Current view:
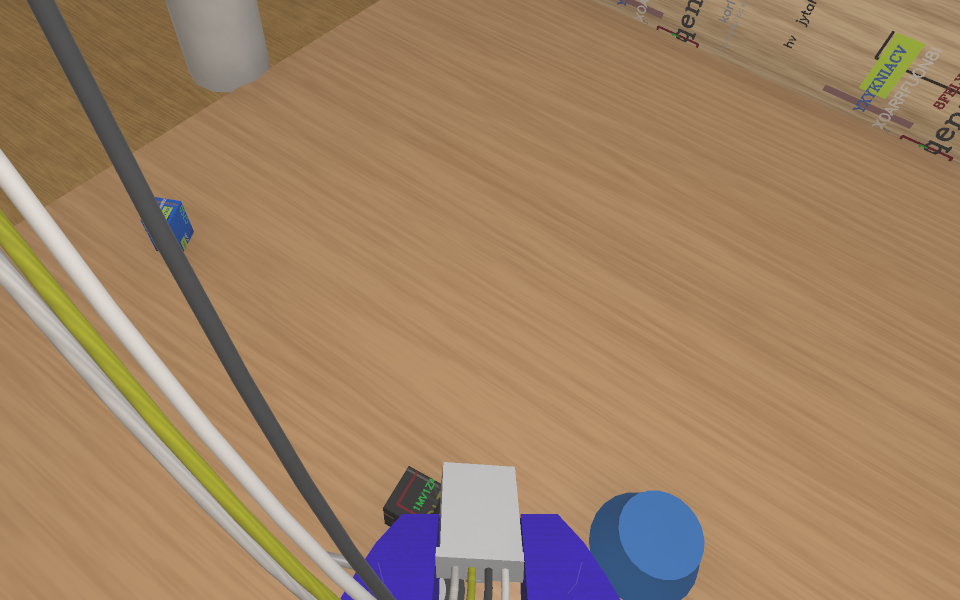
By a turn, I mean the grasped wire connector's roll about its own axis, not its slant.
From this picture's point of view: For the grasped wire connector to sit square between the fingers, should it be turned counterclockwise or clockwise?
counterclockwise
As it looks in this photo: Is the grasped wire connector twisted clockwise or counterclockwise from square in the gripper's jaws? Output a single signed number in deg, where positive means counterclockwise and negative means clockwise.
-7
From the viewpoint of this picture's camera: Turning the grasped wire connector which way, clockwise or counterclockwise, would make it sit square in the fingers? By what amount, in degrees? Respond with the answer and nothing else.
counterclockwise, 7°
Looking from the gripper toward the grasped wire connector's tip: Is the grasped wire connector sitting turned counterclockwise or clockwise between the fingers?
clockwise
